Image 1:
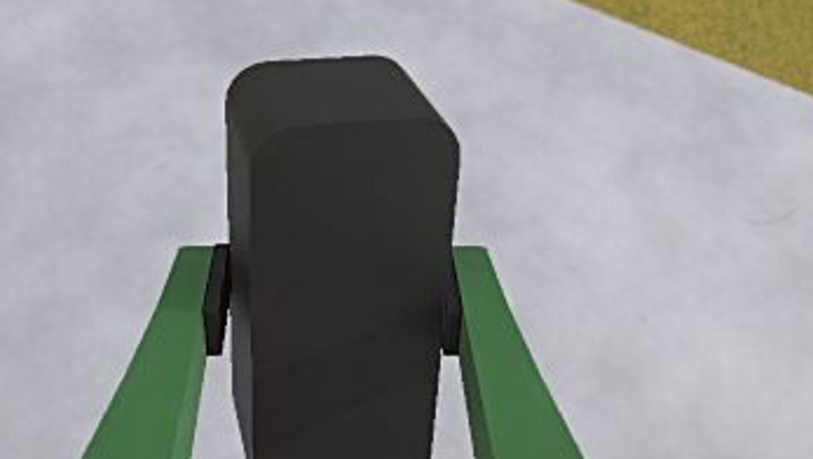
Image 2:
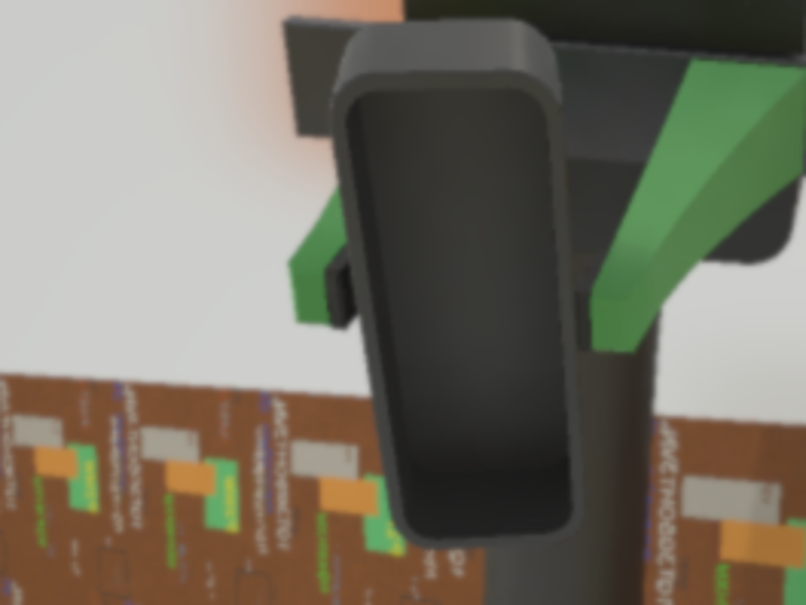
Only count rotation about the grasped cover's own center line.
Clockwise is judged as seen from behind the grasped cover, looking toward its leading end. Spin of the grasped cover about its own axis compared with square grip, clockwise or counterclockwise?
clockwise
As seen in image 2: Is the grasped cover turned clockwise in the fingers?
no
